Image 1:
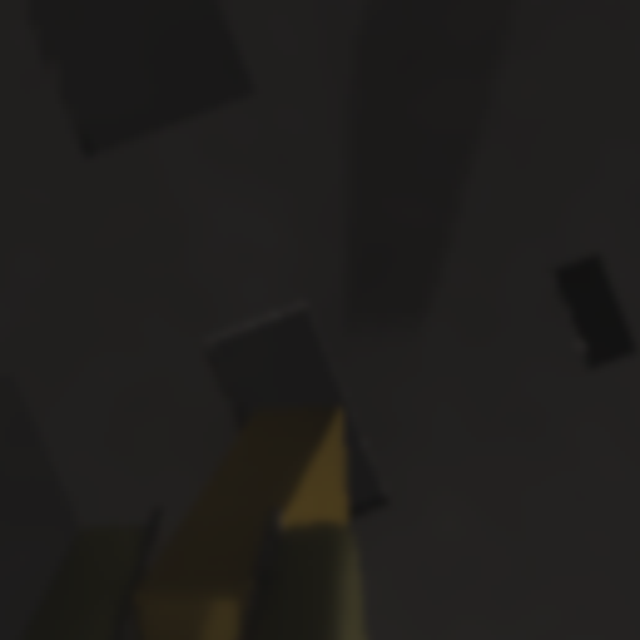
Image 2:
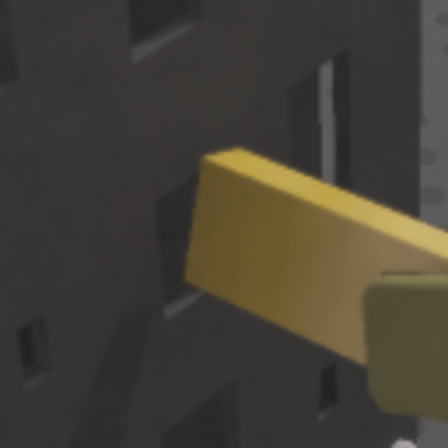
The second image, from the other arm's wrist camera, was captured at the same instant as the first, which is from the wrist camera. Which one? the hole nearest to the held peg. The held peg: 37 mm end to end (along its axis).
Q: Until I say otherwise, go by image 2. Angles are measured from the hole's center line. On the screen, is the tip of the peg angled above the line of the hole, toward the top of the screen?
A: No
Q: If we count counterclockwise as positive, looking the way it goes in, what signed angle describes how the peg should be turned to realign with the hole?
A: 19.8°
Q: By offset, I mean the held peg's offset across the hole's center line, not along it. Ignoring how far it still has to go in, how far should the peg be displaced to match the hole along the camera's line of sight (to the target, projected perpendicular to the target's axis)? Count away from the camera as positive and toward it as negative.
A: +2.8 mm
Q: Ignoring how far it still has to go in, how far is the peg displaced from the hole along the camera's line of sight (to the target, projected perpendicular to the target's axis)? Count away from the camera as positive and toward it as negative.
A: -2.8 mm
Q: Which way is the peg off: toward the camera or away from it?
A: Toward the camera, 2.8 mm.
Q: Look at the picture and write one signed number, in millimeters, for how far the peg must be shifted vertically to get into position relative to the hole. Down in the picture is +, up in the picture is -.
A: +4.0 mm
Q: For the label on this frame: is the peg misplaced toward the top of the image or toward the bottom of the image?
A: Top
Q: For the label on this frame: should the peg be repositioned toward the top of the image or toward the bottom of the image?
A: Bottom
